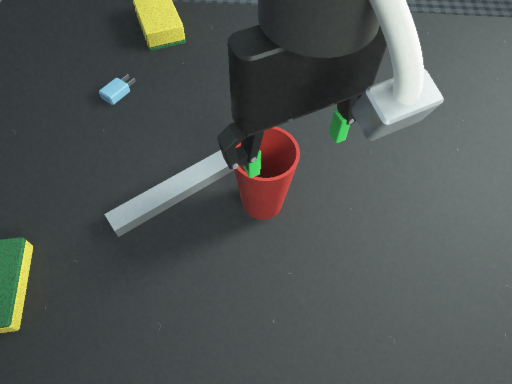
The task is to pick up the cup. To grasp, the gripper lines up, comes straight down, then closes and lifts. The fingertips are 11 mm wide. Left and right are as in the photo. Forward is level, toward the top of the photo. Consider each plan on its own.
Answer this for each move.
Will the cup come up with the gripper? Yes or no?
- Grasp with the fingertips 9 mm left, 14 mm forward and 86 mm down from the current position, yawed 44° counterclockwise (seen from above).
No
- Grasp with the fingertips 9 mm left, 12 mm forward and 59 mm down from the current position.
No
